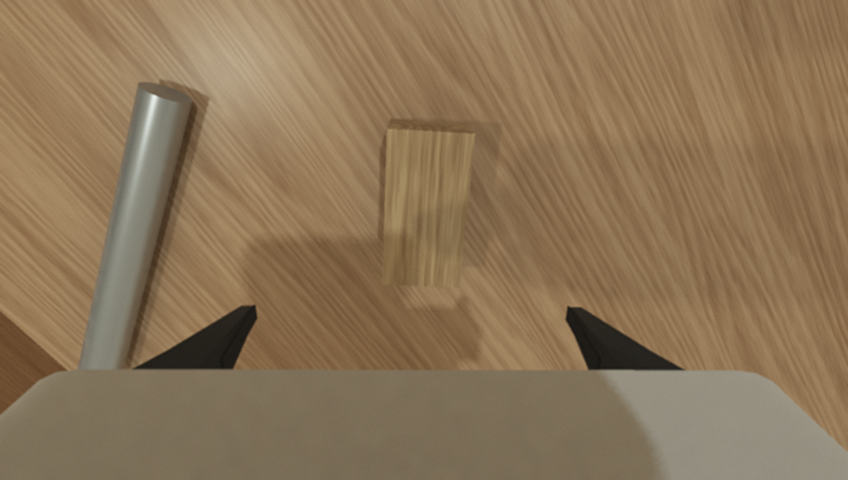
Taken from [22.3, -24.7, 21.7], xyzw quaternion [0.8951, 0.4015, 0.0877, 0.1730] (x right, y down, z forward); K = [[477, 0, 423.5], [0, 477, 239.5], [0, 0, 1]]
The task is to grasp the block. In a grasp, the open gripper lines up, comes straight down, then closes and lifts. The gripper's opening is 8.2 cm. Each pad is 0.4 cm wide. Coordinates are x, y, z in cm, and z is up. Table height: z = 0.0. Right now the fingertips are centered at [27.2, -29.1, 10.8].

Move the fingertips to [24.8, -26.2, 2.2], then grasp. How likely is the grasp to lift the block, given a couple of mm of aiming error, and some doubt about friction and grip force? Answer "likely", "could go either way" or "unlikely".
unlikely
